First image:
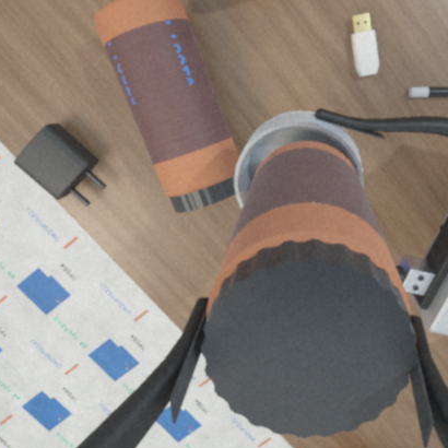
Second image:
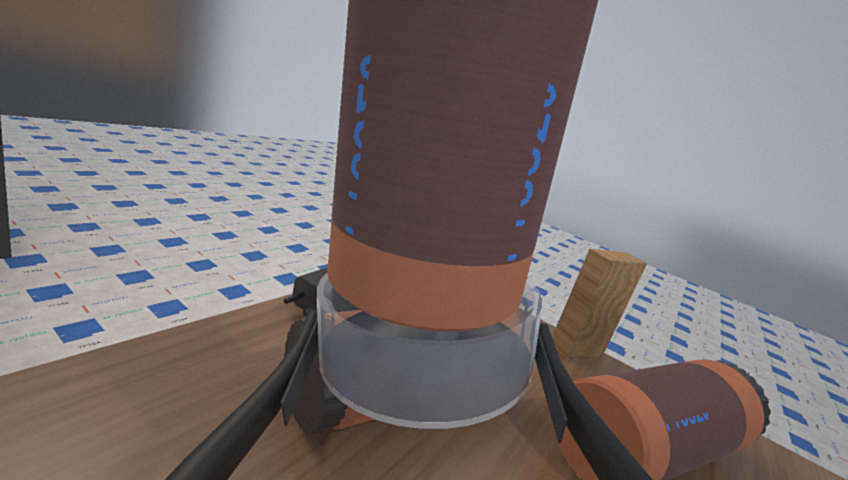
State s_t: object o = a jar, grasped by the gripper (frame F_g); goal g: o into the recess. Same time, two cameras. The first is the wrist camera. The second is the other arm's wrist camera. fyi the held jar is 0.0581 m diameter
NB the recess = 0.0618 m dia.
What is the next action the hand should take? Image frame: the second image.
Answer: Swing the jar's tail end 6 degrees left, pivoting on its leading end. Shift the jar 1.6 mm right and 4.9 mm away from the camera. Then guide it straight in.
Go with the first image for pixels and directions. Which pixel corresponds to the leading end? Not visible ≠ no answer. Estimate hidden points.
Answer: (305, 194)
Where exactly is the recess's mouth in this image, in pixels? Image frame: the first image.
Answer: (298, 186)
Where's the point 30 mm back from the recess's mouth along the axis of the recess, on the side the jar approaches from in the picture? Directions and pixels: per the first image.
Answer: (294, 210)
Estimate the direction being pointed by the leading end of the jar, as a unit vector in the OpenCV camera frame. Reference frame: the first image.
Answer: [0.01, -0.36, 0.93]
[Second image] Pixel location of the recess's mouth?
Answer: (429, 285)
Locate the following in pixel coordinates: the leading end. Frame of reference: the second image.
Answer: (424, 282)
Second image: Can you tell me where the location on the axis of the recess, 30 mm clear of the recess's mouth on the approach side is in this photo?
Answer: (434, 192)
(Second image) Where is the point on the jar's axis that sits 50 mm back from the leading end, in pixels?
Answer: (452, 112)
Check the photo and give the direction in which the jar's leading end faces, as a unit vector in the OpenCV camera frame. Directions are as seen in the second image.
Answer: [-0.15, 0.93, 0.34]
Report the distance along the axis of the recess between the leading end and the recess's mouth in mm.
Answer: 3.1 mm
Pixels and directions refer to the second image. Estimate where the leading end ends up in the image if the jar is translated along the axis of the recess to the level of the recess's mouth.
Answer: (423, 292)
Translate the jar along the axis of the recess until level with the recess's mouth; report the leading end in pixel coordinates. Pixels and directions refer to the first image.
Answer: (306, 192)
